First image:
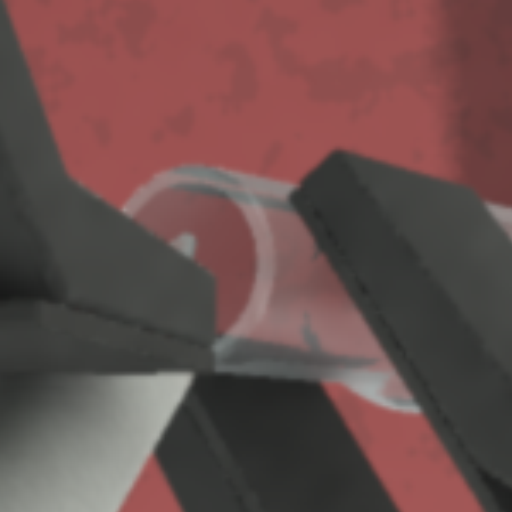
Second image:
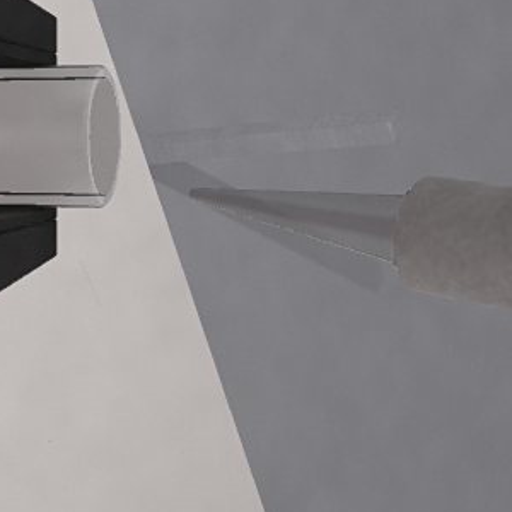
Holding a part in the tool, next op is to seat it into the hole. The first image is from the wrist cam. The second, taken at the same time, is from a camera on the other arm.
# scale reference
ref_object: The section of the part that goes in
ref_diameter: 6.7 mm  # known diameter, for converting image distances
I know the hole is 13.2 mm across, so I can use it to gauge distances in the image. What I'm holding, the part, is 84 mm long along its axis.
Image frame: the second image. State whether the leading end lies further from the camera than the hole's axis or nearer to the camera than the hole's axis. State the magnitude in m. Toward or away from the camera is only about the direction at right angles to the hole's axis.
Nearer, 0.004 m
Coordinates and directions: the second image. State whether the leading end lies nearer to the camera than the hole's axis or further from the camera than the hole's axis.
Nearer
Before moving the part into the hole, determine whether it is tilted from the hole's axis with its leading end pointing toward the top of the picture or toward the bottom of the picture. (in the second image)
Up
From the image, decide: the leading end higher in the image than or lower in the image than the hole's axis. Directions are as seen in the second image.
Lower
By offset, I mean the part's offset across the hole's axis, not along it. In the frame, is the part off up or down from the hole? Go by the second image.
down
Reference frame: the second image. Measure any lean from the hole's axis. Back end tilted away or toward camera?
toward
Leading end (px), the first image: (187, 242)
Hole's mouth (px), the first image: (186, 266)
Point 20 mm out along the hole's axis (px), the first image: (32, 242)
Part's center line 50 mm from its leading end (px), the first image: (39, 458)
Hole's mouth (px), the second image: (104, 136)
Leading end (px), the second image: (193, 193)
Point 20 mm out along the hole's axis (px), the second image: (288, 136)
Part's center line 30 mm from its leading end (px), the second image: (451, 237)
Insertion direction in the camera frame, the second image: [-0.95, 0.00, 0.30]
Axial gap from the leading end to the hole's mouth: 0.011 m
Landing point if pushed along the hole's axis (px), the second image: (95, 192)
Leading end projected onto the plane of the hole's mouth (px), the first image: (262, 255)
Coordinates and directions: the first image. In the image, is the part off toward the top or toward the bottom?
Top
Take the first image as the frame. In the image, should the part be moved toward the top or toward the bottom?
Bottom
